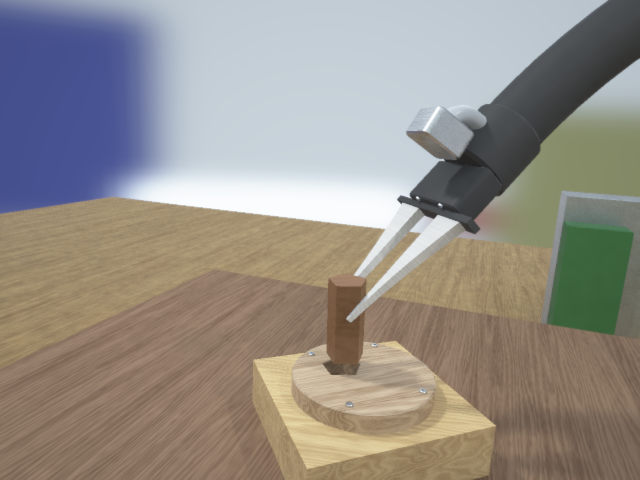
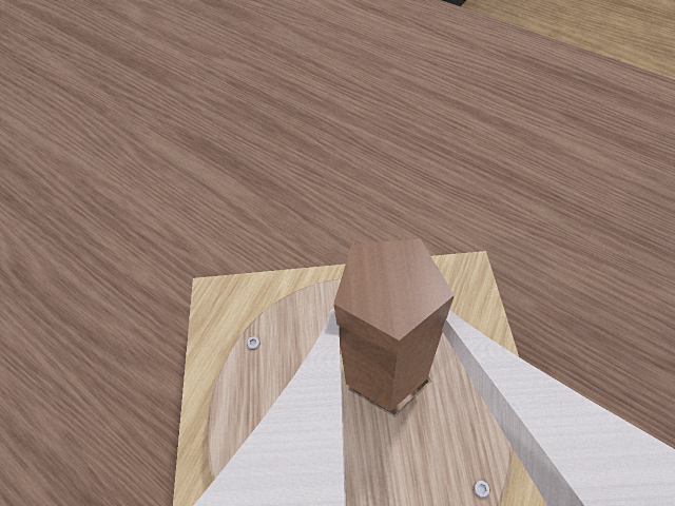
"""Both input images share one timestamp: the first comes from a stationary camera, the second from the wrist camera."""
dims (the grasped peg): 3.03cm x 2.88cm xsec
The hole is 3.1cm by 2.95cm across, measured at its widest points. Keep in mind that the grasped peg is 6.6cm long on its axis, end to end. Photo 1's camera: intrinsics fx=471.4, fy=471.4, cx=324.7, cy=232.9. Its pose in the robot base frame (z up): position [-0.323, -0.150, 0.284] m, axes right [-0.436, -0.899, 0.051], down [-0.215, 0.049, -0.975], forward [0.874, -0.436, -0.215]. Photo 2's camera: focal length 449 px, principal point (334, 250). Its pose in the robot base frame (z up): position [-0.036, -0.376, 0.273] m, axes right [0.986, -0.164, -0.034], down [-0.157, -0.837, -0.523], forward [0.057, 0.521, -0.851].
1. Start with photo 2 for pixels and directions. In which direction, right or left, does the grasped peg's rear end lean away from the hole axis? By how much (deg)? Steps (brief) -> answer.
Tip at (385, 368)
50 mm back along its center line: (389, 309)
If it were straight, that would be at (396, 315)
The difference has a component of 7.9 px left
At about 3.56 px/mm, that's 7.9 / 3.56 = 2.2 mm
Its rear end leans asin(2.2 / 50) = 3° that way, so its tip points right
=> 3° left

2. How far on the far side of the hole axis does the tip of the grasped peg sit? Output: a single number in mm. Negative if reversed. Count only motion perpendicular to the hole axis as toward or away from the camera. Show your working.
Photo 2: tip at (385, 368), hole at (388, 372)
Photo 1: tip at (345, 355), hole at (341, 366)
Let g be the gap along the axis, d the offset away from photo 2's camera, and s the offset to the right in photo 2
s ≈ -1.4 mm
In photo 2 it looks 1.0 mm out along the axis: 0.29 g + 0.96 d + 0.01 s = 1.0
In photo 1 it looks 8.4 mm out along the axis: 0.88 g - 0.04 d + 0.47 s = 8.4
Solving: g = 10.2 mm, d = -2.0 mm
=> -2.0

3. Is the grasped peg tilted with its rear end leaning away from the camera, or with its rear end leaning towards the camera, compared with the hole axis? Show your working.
If it were straight, the grasped peg would be seen about 17° from end-on
It's seen about 19° from end-on
Its rear end leans 19 - 17 = 2° away from the camera, so its tip points towards the camera
=> away

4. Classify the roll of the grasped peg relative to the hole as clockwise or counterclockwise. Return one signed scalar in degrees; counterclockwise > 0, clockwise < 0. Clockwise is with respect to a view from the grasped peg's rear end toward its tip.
-2

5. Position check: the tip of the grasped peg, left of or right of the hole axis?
left
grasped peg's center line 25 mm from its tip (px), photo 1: (346, 327)
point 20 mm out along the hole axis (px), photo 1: (343, 343)
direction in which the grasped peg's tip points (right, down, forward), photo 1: [-0.02, 0.97, 0.26]
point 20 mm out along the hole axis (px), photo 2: (391, 356)
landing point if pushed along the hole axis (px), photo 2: (383, 376)
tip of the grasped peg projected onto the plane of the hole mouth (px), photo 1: (344, 367)

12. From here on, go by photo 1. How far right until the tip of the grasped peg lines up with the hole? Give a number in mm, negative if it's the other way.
-2.1
